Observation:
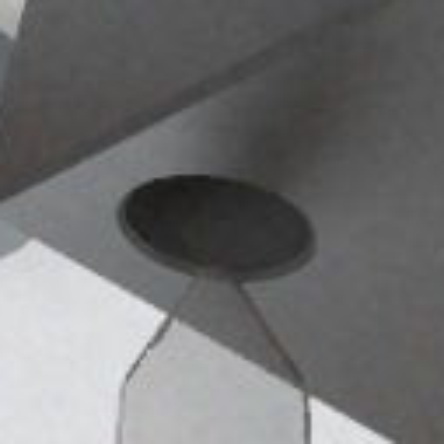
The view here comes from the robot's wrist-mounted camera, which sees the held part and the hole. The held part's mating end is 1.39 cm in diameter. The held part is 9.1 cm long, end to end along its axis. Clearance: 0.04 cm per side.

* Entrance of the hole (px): (216, 230)
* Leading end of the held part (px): (215, 282)
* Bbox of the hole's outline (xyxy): [123, 178, 309, 278]
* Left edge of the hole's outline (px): (123, 214)
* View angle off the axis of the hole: 61 deg
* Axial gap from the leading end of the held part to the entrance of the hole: 2.3 mm
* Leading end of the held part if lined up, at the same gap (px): (211, 257)
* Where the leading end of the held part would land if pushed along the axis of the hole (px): (219, 256)
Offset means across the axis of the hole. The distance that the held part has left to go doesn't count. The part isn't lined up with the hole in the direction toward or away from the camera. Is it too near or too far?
Too far
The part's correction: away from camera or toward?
Toward the camera.
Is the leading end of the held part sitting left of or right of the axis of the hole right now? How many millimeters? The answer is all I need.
0.6 mm right
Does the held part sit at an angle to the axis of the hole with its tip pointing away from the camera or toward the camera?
Away
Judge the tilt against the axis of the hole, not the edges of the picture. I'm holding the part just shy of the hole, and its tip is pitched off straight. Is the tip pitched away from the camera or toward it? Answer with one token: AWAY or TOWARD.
AWAY
